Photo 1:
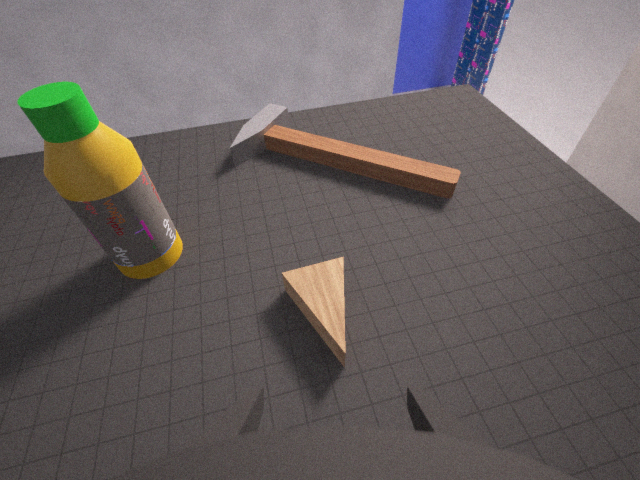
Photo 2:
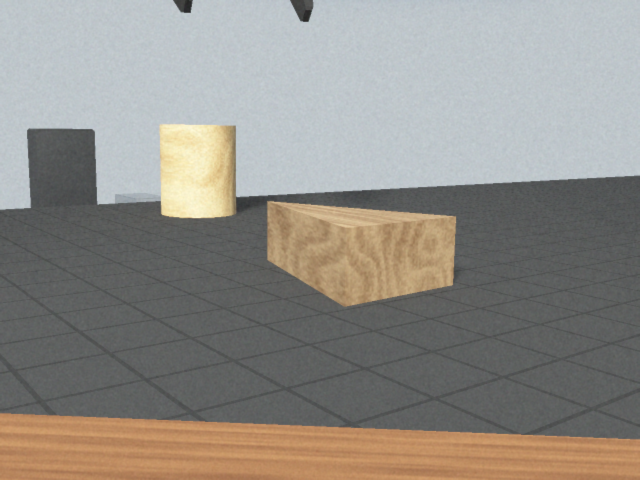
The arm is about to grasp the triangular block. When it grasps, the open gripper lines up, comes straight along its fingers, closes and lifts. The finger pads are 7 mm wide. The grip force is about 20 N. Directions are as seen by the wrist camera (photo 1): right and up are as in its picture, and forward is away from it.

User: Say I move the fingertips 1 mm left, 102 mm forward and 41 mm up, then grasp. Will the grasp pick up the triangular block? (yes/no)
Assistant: no

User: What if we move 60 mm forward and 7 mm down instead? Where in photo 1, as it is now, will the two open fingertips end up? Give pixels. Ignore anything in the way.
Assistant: [284, 353] and [375, 353]

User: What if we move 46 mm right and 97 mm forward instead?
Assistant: [368, 321] and [444, 321]
